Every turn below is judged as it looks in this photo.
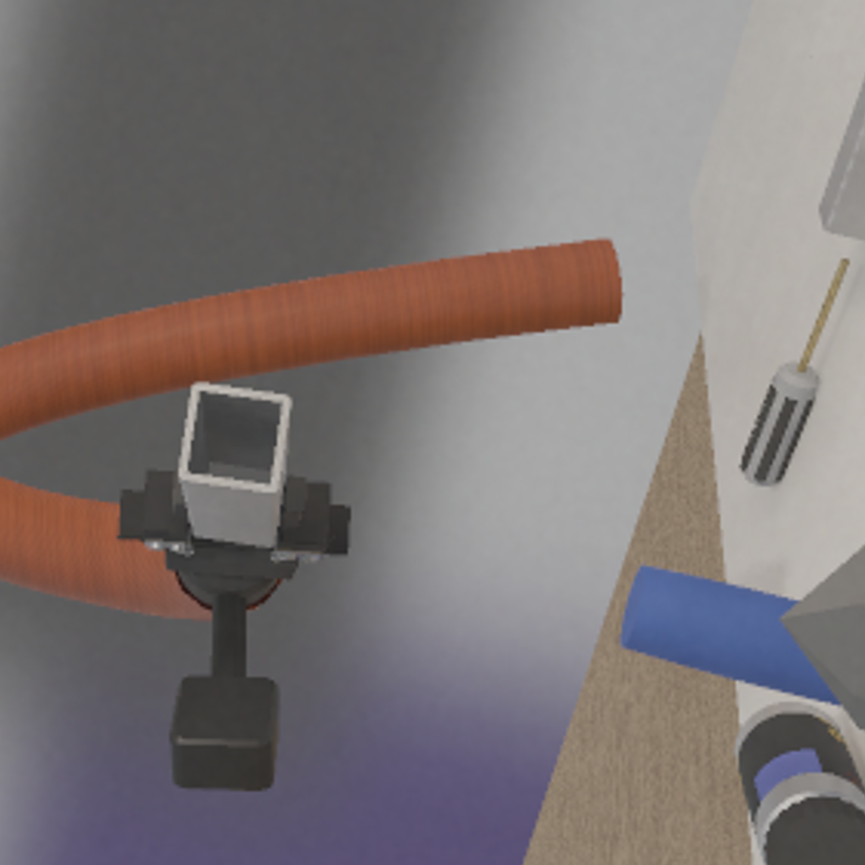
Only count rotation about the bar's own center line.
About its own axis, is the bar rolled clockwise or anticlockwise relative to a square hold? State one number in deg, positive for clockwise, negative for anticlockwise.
5
